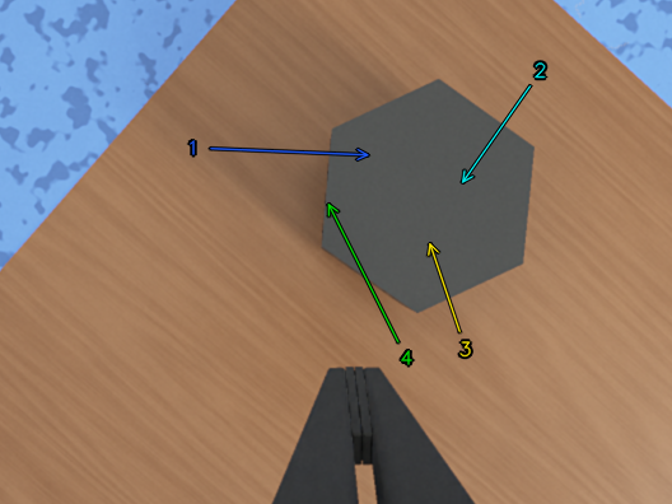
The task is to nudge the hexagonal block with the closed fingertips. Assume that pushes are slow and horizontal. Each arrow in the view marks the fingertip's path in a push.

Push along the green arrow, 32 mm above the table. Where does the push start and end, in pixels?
From (398, 342) to (328, 204)

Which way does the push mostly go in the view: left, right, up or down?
up

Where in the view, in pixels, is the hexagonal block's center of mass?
(418, 201)

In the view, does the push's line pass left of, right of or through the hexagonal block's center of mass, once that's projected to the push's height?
Left of it

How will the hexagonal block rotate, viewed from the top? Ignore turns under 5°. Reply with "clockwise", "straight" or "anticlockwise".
clockwise
